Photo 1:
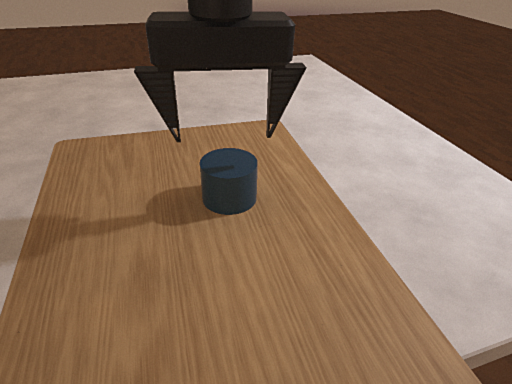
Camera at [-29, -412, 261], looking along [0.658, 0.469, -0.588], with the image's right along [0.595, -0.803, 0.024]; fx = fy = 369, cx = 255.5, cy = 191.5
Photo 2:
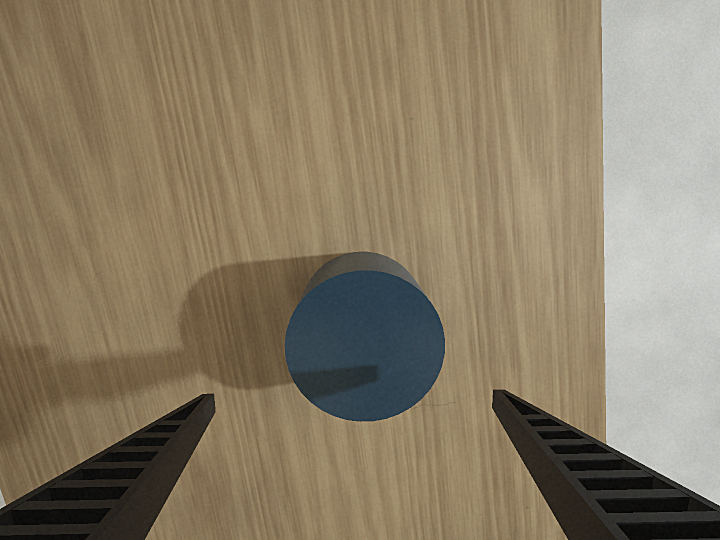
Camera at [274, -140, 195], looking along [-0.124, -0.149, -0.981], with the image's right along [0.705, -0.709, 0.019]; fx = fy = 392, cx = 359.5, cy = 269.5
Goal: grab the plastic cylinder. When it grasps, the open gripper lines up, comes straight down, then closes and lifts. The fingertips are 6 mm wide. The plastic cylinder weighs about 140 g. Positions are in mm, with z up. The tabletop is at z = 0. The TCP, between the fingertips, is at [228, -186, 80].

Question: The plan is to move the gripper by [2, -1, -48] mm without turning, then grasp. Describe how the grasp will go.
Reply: It's held firmly, and lifts cleanly.

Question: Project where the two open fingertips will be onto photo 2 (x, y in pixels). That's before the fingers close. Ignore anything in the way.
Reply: [256, 343] and [459, 340]

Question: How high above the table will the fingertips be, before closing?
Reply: 32 mm
